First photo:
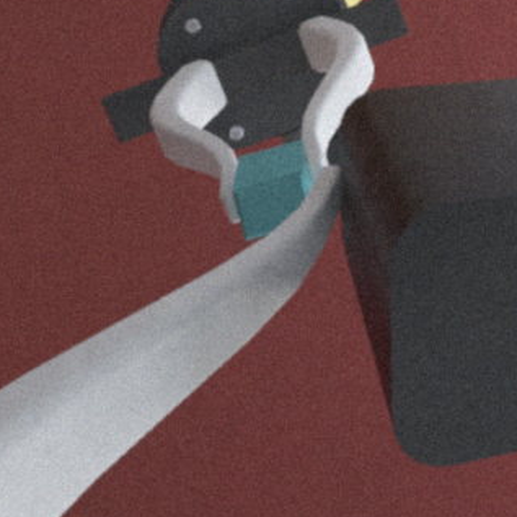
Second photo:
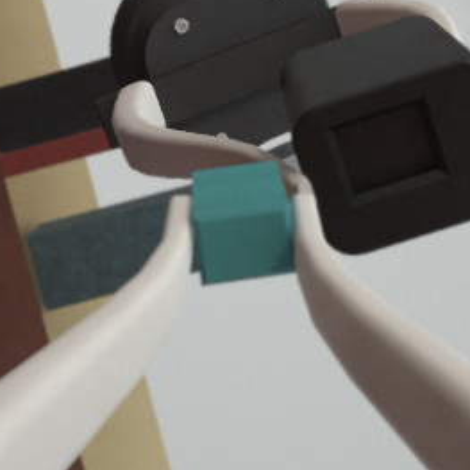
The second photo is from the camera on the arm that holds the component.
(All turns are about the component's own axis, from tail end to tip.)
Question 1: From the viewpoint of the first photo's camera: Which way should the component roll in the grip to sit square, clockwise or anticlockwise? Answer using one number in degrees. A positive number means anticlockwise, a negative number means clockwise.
6.5
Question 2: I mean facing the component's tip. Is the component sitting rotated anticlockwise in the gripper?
No
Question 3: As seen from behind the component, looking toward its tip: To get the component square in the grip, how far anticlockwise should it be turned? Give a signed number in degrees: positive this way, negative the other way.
-6.5
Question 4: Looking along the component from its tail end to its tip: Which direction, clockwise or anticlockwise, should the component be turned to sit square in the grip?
Clockwise
